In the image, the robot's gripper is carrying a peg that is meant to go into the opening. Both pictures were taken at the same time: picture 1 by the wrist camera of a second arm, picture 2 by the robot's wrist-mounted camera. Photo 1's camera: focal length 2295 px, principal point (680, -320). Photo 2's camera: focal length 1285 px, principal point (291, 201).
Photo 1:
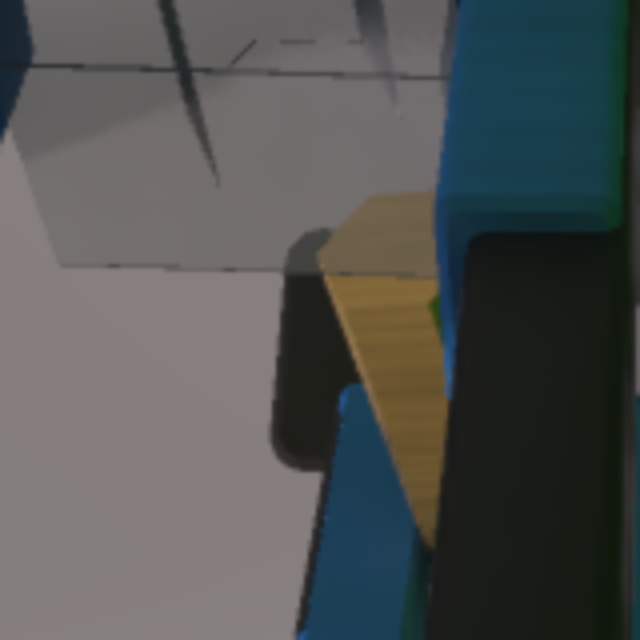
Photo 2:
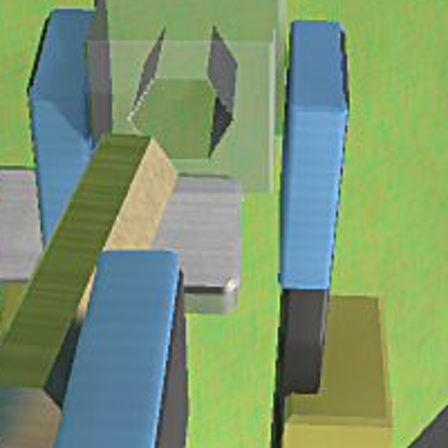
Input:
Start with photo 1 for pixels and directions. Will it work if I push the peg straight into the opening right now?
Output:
Not yet. Tilt the peg's rear end 6 degrees to the left and 11 degrees away from the viewer, pivoting on its leading end. Shift the peg 4.4 mm to the left. Then slide it straight in.
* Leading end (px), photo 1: (397, 248)
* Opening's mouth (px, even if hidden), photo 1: (294, 120)
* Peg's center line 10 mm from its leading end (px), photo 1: (435, 357)
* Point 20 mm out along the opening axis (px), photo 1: (335, 314)
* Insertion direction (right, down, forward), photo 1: [-0.01, -0.73, -0.69]
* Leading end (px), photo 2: (131, 168)
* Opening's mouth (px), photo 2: (181, 120)
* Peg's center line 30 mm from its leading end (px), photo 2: (44, 365)
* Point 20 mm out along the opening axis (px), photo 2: (167, 204)
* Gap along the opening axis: 14.3 mm
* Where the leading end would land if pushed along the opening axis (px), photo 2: (144, 111)
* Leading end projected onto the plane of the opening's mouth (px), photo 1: (373, 104)

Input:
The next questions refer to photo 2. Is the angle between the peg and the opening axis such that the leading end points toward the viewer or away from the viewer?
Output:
Toward
